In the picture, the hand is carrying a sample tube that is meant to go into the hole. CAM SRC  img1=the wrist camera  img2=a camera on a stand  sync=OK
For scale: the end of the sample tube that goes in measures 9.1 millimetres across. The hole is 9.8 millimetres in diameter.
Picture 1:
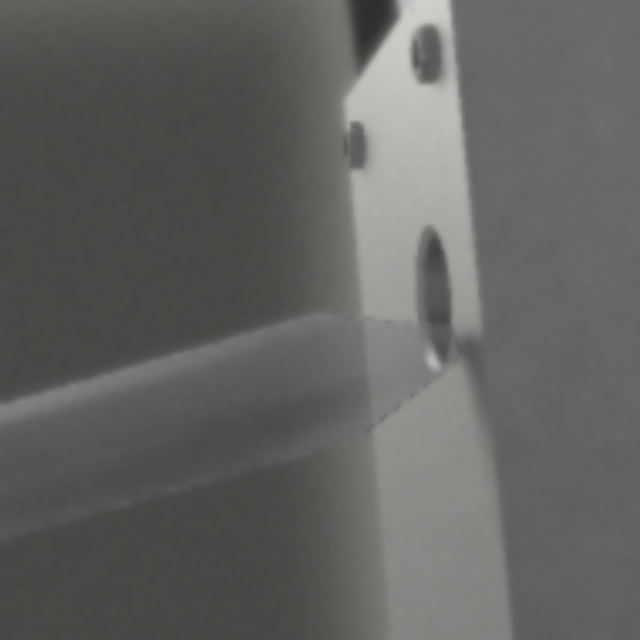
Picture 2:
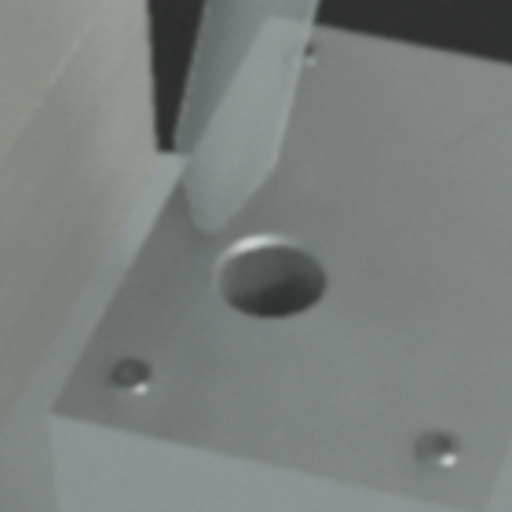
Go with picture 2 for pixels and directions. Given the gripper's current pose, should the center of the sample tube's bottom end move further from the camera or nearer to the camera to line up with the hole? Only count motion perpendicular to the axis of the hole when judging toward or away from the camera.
nearer
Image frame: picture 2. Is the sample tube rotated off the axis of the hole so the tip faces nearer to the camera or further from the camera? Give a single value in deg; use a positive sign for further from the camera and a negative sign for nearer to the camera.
-8.2
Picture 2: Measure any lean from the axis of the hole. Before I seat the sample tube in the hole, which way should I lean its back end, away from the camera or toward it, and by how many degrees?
Toward the camera, by 8.2 degrees.
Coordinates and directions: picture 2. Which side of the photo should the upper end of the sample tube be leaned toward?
The left.
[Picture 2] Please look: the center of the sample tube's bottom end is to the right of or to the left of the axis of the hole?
left
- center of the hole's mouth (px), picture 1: (432, 299)
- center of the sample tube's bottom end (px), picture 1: (457, 342)
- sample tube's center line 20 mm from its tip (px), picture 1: (175, 422)
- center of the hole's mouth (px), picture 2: (271, 276)
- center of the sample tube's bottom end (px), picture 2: (207, 226)
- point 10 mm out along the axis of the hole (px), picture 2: (269, 192)
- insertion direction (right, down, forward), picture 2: [-0.04, 0.71, 0.71]
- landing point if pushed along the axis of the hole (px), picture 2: (207, 229)
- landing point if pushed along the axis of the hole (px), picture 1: (463, 342)
